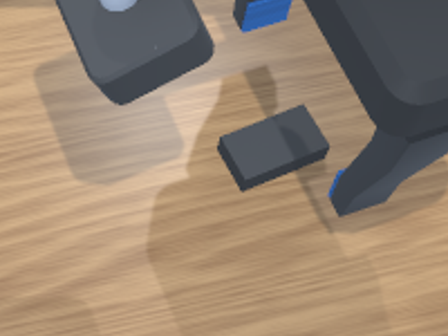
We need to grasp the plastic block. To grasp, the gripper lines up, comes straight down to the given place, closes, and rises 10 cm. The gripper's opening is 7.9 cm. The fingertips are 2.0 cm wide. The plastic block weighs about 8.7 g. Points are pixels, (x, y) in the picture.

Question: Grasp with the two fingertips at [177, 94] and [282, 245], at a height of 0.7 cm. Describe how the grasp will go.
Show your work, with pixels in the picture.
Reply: Way in: clear.
The fingers overlap it by 0.4 cm from their tips.
Width at the pads: 2.1 cm
Once gripped, the pads press on it head-on.
Weight: about 8.7 g
Center of mass: [272, 147], 1.7 cm horizontally from the middle of where it's gripped
The pads can hold that.
Answer: It's held firmly, and lifts cleanly.
